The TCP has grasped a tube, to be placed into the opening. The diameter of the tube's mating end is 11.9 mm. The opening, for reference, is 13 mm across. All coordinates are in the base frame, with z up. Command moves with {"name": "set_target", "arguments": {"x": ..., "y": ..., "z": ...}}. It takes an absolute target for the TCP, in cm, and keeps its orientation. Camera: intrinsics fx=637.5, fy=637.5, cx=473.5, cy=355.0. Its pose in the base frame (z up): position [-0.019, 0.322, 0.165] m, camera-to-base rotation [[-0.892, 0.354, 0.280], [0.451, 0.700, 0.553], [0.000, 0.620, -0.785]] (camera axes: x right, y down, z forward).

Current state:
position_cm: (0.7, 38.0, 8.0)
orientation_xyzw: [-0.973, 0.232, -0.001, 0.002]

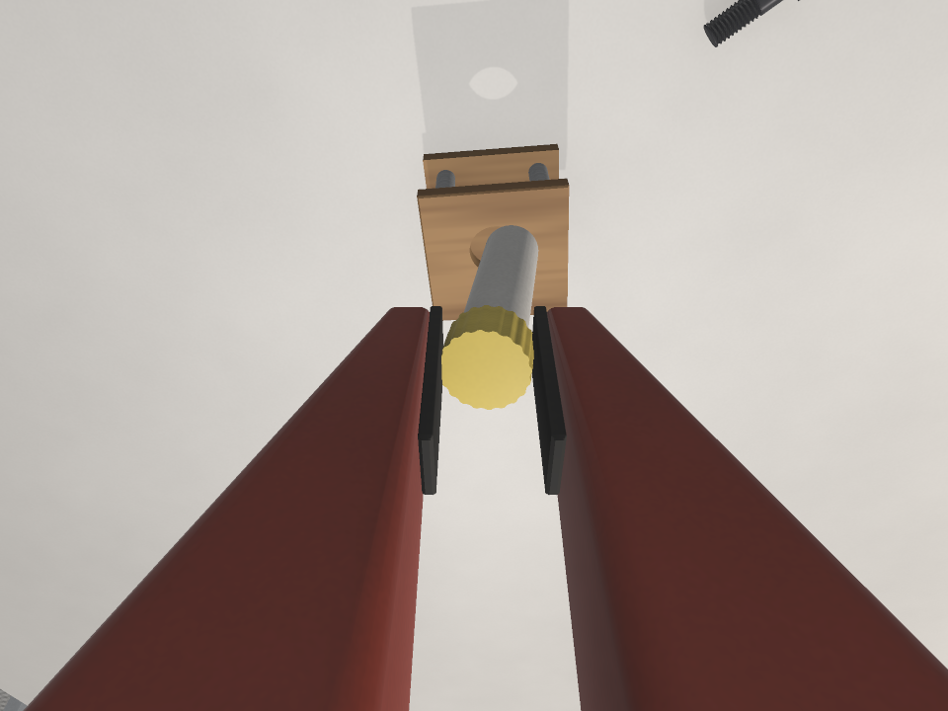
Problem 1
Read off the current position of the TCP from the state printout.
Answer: (0.7, 38.0, 8.0)
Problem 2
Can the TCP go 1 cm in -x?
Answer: {"name": "set_target", "arguments": {"x": -0.3, "y": 38.0, "z": 8.0}}
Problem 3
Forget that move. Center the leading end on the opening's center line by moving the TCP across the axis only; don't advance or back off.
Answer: {"name": "set_target", "arguments": {"x": 1.3, "y": 38.4, "z": 8.0}}
